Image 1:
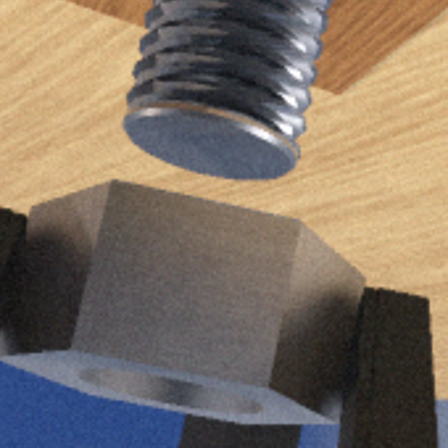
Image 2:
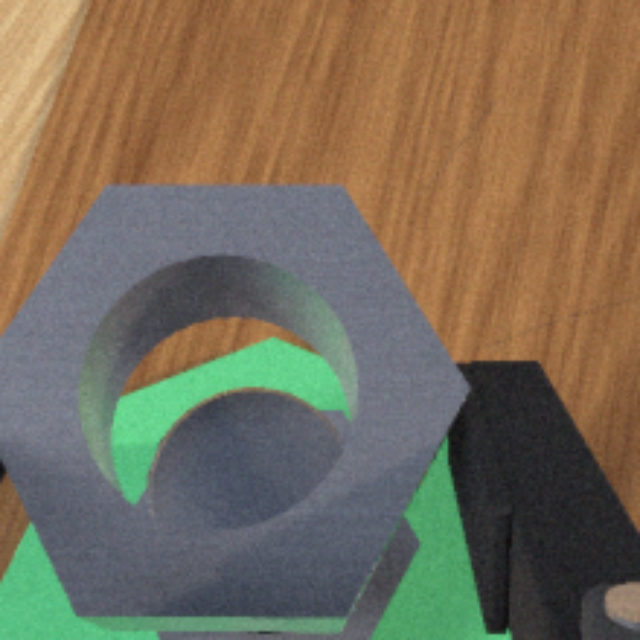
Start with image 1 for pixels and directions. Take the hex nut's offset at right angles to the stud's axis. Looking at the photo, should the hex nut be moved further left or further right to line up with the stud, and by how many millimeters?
Further left, 1.7 mm

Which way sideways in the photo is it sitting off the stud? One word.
right

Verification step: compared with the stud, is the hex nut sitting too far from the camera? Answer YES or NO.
YES

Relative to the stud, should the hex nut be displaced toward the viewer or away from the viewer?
Toward the viewer
